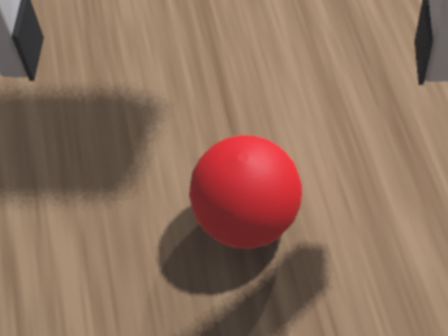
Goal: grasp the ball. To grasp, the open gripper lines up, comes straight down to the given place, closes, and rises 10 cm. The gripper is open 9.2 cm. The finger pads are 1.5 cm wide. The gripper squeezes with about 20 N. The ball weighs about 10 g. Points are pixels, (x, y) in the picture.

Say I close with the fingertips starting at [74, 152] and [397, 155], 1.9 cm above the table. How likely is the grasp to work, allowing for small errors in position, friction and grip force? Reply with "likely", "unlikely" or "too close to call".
too close to call
